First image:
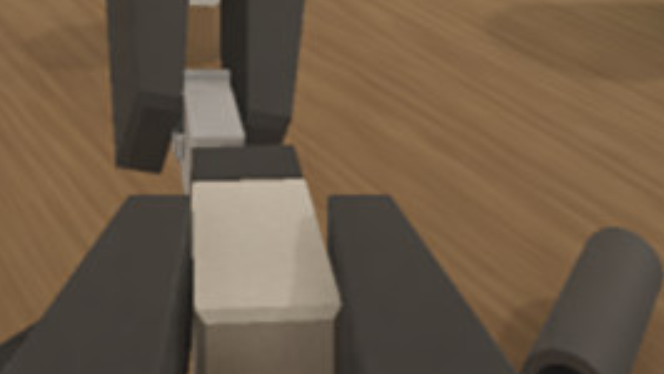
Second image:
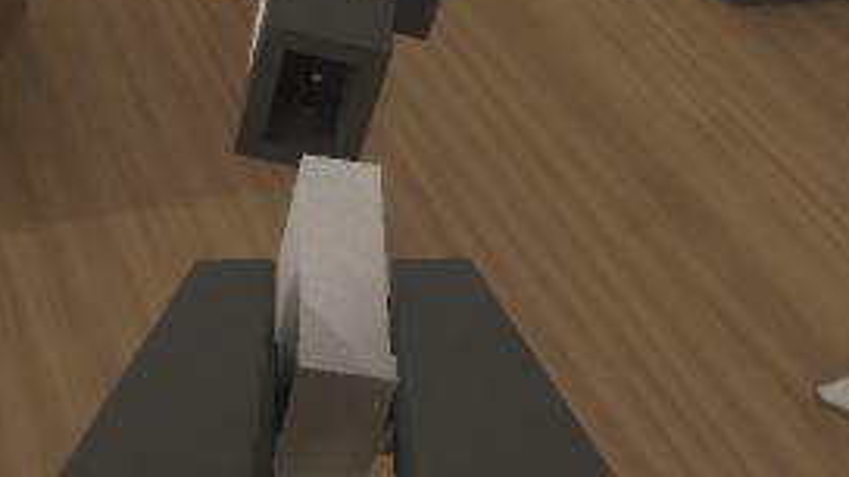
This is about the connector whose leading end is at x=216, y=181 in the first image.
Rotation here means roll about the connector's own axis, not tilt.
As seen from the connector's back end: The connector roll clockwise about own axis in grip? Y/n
yes
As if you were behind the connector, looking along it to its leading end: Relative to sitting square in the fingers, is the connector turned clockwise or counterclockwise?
clockwise
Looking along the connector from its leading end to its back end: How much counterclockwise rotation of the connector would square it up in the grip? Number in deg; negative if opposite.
-11.3
